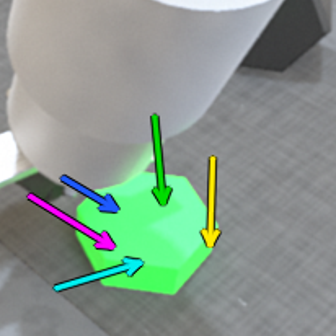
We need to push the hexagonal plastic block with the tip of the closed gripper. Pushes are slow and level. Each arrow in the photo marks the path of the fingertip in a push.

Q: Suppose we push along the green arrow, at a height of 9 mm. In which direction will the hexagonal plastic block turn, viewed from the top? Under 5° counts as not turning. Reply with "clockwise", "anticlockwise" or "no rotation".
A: clockwise
